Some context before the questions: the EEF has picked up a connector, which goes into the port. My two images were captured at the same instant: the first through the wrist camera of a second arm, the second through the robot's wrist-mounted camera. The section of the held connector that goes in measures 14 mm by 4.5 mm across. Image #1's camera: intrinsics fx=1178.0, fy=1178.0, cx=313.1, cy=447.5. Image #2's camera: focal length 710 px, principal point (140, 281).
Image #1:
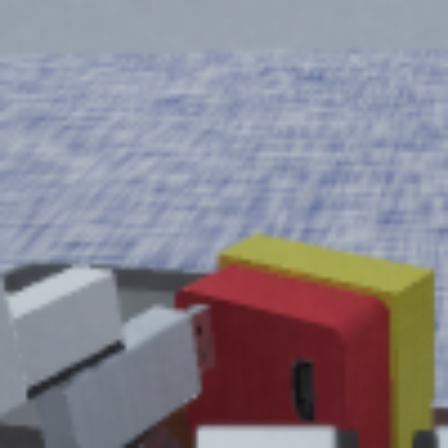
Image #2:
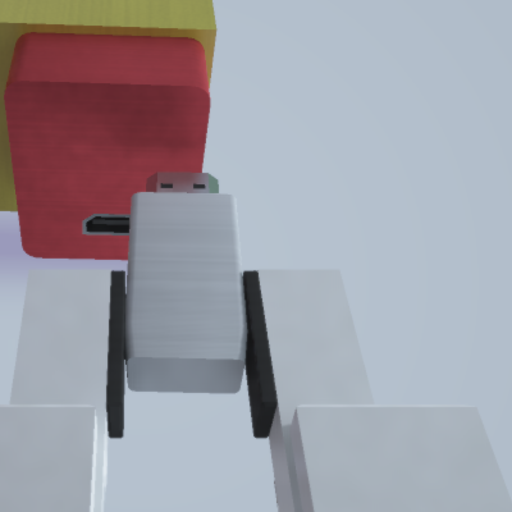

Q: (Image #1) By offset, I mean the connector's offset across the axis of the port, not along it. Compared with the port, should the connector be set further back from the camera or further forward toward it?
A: Further forward
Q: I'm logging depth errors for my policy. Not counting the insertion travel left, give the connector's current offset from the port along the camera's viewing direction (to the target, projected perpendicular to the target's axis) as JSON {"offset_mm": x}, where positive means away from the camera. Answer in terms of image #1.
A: {"offset_mm": 8.6}
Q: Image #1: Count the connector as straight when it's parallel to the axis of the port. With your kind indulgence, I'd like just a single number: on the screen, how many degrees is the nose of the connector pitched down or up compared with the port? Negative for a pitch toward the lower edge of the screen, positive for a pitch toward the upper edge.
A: +2°
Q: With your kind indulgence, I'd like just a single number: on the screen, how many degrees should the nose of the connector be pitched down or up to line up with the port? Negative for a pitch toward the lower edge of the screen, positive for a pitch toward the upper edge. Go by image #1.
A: -2°
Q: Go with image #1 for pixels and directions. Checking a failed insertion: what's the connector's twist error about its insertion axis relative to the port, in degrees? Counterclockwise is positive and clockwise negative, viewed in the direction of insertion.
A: 2°
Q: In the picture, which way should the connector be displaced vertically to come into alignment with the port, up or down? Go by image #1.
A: Down
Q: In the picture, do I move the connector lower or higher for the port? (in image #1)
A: Move it lower in the picture.
